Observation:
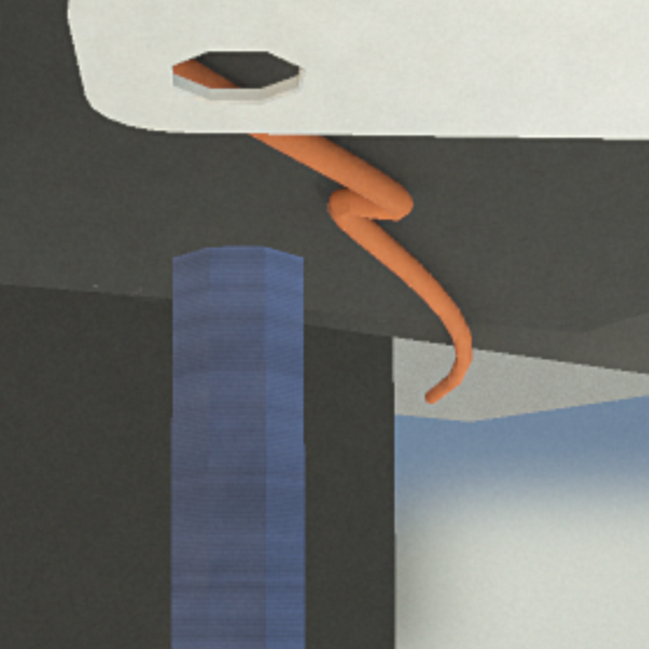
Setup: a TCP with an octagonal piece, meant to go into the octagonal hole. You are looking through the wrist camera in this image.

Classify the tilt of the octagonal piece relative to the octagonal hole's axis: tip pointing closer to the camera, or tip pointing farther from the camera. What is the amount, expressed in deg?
1° farther
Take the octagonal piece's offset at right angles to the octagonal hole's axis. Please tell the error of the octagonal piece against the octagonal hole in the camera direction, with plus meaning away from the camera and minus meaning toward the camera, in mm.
-2 mm
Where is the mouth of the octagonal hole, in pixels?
(236, 79)
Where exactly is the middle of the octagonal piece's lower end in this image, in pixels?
(238, 265)
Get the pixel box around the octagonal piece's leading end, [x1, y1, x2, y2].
[173, 246, 302, 281]
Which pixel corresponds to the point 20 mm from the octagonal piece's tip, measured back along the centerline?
(238, 458)
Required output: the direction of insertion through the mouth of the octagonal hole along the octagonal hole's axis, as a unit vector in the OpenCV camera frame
[0.00, -1.00, 0.06]
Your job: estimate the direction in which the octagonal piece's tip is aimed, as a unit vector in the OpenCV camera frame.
[0.00, -1.00, 0.08]
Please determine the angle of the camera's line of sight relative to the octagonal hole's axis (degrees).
68
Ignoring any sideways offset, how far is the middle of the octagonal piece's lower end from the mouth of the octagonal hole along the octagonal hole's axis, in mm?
20 mm
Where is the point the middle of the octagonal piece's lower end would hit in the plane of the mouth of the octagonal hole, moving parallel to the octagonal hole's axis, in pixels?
(238, 72)
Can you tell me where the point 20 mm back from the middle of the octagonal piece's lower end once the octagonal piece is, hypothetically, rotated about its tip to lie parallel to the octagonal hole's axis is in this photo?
(238, 459)
